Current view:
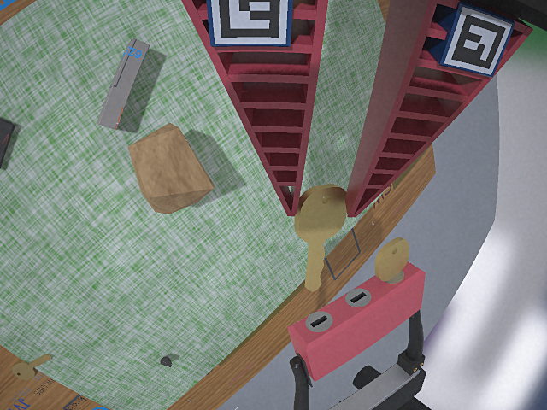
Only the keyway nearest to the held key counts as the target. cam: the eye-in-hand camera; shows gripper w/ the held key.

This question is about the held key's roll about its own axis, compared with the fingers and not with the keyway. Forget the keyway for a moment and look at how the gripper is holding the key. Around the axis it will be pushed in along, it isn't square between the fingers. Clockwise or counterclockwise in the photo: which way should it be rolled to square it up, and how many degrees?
clockwise, 27 degrees
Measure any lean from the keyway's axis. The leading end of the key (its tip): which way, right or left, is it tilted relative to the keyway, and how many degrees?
Left, 14°
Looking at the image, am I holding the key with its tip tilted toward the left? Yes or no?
Yes
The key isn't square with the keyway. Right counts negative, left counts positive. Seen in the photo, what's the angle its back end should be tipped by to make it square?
14°
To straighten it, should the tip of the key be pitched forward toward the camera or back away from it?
The tip should be pitched back away from the camera.
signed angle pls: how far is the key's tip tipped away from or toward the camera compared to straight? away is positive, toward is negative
-2°
